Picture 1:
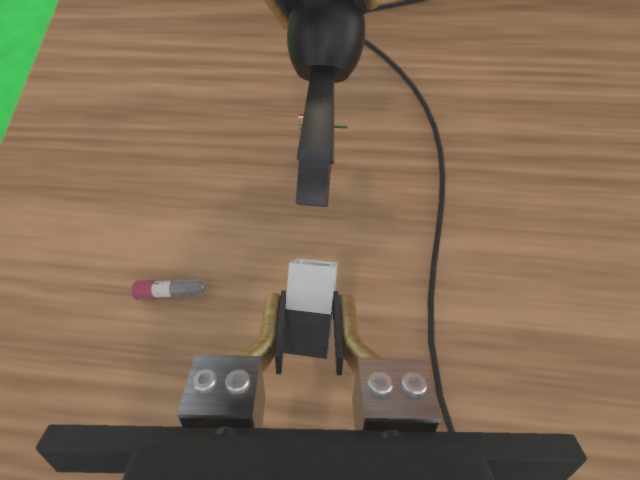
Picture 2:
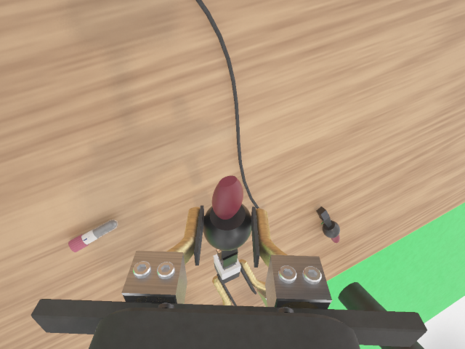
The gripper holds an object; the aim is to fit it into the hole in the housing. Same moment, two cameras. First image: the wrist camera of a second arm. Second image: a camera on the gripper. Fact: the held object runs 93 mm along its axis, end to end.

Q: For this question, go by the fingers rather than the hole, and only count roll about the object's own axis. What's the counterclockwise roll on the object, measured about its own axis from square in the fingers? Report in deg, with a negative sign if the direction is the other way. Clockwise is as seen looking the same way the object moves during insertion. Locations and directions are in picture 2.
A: 27
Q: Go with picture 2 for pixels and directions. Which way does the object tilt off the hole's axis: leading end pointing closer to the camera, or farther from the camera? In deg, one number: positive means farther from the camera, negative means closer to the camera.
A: 0
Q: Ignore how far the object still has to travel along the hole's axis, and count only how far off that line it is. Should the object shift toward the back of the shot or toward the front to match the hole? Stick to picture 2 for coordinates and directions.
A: Toward the back
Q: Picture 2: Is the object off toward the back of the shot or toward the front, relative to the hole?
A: Toward the front
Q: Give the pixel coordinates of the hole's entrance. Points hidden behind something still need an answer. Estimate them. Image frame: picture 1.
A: (314, 262)
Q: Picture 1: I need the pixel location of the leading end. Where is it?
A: (312, 205)
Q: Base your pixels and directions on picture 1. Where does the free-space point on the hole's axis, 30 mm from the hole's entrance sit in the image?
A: (322, 174)
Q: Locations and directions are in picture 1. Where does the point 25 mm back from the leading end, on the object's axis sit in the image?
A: (318, 127)
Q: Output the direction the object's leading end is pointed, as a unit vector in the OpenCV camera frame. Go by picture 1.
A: [-0.08, 0.99, 0.09]
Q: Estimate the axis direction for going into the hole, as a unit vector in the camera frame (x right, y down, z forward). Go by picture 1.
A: [-0.09, 0.99, 0.09]
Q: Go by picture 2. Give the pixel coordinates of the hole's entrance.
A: (227, 260)
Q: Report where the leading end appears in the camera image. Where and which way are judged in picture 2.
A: (227, 258)
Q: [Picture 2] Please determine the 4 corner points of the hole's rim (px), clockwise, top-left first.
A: (218, 257), (230, 251), (236, 264), (223, 269)
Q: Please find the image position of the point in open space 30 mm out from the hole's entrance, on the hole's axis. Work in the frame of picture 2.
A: (227, 246)
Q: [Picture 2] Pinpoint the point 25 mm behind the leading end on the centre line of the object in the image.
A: (227, 245)
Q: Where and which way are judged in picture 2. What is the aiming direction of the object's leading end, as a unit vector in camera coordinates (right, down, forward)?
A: [0.01, 0.54, 0.84]
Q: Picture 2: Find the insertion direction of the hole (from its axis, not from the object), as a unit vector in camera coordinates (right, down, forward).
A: [0.01, 0.55, 0.84]
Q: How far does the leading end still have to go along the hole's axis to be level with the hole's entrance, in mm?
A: 19.1 mm
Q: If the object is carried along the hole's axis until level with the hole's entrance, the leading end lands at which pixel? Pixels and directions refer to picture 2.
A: (226, 267)
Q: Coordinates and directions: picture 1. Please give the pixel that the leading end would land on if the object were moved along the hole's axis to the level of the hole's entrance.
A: (307, 263)
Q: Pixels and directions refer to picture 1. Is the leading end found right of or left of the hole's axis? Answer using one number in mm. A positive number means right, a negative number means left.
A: -2.5
